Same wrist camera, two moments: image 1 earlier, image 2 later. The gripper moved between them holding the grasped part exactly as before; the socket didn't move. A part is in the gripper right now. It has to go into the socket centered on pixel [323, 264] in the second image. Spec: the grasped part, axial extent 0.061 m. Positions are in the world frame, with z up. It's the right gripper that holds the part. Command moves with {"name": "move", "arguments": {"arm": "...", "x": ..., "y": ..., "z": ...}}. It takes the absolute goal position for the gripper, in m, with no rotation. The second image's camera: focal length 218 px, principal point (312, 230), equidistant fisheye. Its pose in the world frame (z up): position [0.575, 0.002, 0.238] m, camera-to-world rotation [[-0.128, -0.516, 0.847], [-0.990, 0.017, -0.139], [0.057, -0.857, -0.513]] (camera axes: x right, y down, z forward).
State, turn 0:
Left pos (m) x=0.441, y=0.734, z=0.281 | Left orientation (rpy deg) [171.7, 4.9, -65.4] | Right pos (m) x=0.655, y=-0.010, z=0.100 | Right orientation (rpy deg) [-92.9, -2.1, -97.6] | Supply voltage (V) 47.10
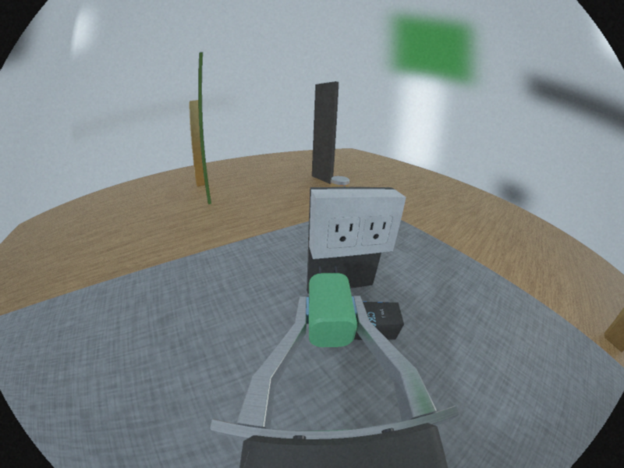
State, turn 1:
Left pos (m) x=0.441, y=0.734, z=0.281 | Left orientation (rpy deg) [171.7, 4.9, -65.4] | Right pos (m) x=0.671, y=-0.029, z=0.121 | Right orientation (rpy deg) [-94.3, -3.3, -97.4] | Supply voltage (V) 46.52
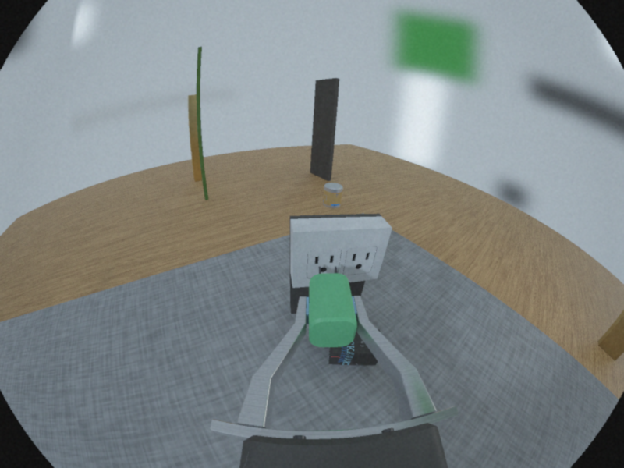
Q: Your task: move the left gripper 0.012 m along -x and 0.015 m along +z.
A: {"name": "move", "arguments": {"arm": "left", "x": 0.429, "y": 0.734, "z": 0.296}}
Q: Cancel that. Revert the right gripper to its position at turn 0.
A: {"name": "move", "arguments": {"arm": "right", "x": 0.655, "y": -0.010, "z": 0.100}}
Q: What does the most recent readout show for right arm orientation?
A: [-94.3, -3.3, -97.4]
